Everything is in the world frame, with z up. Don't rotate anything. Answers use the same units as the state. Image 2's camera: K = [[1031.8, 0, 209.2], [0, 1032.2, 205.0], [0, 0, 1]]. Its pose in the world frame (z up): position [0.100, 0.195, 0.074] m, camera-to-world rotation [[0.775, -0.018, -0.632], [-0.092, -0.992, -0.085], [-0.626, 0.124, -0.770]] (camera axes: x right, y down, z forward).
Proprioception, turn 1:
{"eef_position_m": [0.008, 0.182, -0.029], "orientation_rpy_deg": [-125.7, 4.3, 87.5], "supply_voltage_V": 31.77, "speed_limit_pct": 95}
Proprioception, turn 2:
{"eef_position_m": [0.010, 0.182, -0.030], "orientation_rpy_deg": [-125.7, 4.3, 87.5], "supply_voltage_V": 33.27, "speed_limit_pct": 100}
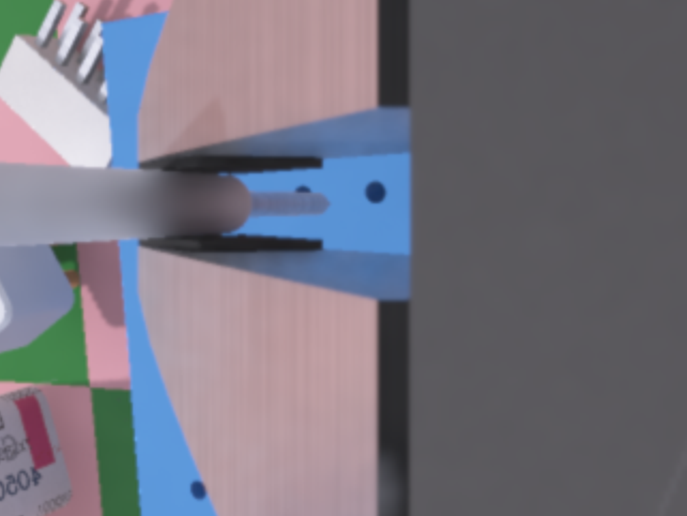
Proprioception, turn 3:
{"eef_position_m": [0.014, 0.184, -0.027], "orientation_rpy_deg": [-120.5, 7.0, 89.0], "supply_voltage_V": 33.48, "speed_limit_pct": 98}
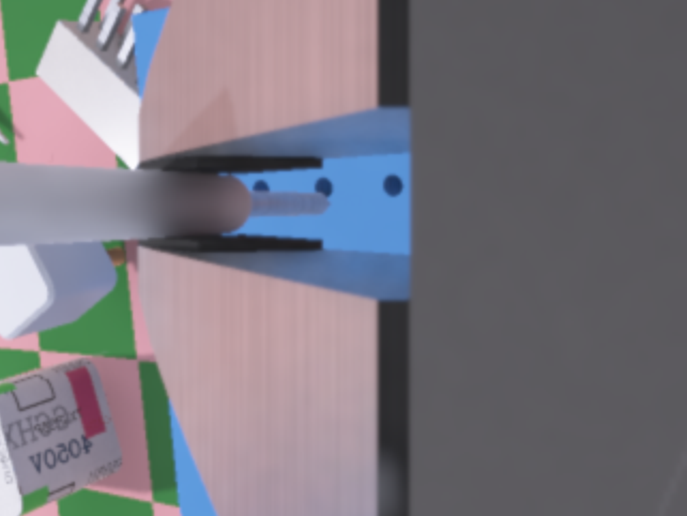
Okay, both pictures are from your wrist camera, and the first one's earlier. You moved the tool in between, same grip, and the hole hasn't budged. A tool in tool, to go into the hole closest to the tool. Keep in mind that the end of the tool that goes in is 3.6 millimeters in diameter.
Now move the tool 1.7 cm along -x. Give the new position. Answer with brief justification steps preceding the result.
Now at [0.014, 0.184, -0.027]
Move by [-0.017, 0.000, 0.000]
x: 0.014 - 0.017 = -0.003
y: 0.184 + 0.000 = 0.184
z: -0.027 + 0.000 = -0.027
So: [-0.003, 0.184, -0.027]

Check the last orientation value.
[-120.5, 7.0, 89.0]
